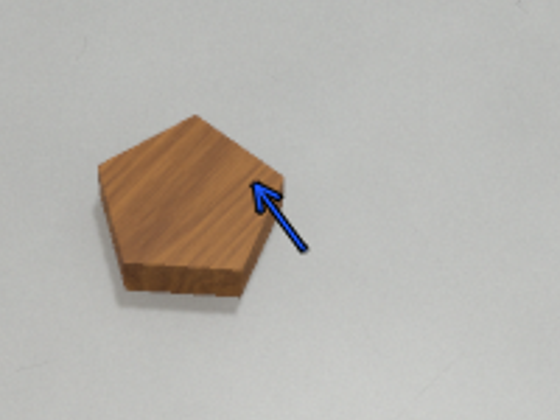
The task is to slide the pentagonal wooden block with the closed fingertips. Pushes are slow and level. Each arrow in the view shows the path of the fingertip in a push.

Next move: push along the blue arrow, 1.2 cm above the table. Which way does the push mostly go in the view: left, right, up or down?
up

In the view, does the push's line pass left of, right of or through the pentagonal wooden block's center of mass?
Right of it

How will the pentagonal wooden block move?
It slides, and turns counterclockwise by about 30° (seen from above).
